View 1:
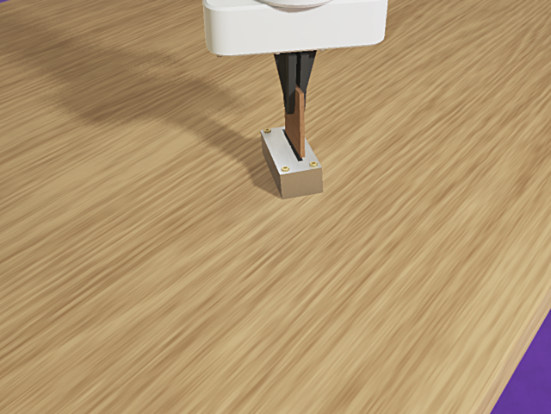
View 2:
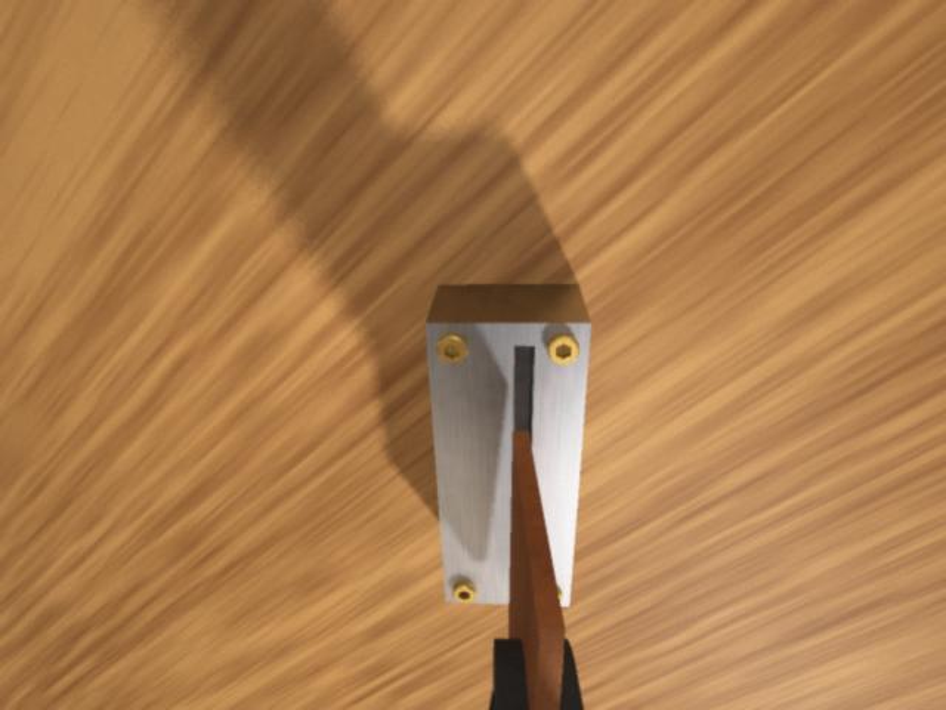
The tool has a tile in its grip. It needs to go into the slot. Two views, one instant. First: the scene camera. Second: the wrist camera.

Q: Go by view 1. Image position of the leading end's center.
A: [294, 143]
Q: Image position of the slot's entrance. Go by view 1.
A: [292, 144]
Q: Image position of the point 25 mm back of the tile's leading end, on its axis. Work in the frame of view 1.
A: [293, 114]
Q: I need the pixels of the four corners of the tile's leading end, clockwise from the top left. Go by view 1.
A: [285, 131], [289, 131], [305, 157], [300, 157]
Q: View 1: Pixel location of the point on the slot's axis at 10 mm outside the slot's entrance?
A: [291, 133]
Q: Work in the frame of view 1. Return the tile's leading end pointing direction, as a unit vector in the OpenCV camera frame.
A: [0.03, 0.90, 0.43]
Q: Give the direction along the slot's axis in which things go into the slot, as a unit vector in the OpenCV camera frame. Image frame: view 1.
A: [0.08, 0.85, 0.53]
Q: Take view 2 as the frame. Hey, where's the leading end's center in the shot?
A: [517, 547]
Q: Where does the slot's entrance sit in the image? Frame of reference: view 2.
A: [522, 467]
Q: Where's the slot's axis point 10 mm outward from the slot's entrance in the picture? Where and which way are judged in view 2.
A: [522, 496]
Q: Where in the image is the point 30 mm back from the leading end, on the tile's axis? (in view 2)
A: [529, 659]
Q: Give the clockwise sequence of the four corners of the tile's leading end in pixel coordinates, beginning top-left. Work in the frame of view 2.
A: [512, 430], [528, 430], [521, 644], [507, 644]
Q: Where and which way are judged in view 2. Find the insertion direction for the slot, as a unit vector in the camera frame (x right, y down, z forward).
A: [0.06, -0.46, 0.89]
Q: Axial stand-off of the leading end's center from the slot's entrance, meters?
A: 0.0086 m
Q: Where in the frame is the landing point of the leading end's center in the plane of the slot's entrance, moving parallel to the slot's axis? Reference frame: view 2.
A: [516, 520]
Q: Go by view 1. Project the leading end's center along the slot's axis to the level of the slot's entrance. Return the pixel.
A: [295, 153]
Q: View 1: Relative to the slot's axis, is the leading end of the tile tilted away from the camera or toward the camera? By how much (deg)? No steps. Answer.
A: toward, 6°
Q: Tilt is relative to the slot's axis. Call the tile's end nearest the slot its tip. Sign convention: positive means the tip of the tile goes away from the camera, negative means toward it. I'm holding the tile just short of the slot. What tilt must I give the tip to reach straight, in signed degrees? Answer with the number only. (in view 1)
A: 6
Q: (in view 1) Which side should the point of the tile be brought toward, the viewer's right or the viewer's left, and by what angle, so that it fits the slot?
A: The viewer's right, 2°
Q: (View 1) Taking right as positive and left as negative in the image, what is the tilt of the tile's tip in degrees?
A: -2°
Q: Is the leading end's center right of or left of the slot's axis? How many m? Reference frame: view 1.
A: right, 0.0022 m
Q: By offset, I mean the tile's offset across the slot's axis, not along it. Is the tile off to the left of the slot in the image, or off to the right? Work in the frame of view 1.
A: It's off to the right.
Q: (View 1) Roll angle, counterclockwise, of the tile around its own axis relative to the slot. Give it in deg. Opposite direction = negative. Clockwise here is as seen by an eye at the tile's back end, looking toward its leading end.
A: -1
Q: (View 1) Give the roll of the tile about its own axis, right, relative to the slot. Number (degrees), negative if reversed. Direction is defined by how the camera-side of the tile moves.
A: -1
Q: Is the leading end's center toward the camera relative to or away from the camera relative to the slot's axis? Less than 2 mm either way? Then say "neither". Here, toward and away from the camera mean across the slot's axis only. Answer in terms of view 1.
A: toward
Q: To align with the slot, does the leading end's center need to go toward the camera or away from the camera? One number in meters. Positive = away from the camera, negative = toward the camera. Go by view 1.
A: +0.0168
